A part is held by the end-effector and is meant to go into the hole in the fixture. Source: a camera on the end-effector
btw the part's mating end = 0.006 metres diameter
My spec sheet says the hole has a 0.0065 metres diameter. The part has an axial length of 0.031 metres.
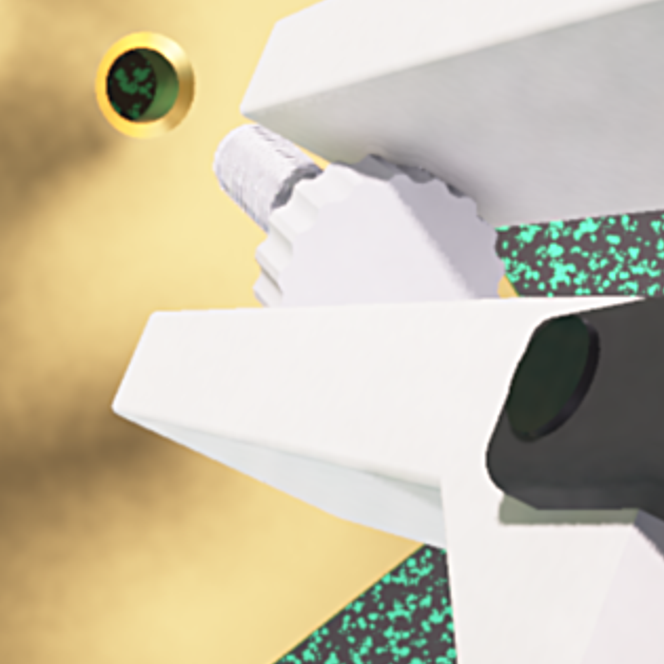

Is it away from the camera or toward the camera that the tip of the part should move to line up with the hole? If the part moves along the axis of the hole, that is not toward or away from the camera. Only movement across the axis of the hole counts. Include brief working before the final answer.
Leading end at (251, 162), hole at (146, 85)
Gap along the axis ≈ 19.7 mm
Pushed straight in, it lands at (168, 150)
Its miss has a component of 27.7 px away from the camera
Scale that way ≈ 11.5 px/mm
Offset = 27.7 / 11.5 = 2.4 mm
Answer: Toward
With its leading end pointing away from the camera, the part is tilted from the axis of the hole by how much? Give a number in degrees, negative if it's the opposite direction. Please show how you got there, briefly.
Leading end at (251, 162)
30 mm back along its center line: (386, 287)
If it were straight, that would be at (428, 186)
The difference has a component of 26.3 px toward the camera
At about 15.23 px/mm, that's 26.3 / 15.23 = 1.7 mm
Its rear end leans asin(1.7 / 30) = 3° that way, so its leading end points away from the camera
Answer: 3
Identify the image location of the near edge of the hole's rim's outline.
(108, 82)
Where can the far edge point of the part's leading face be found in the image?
(288, 165)
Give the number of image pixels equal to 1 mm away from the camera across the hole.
11.6
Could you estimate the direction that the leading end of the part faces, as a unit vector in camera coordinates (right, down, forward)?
[-0.25, -0.33, 0.91]
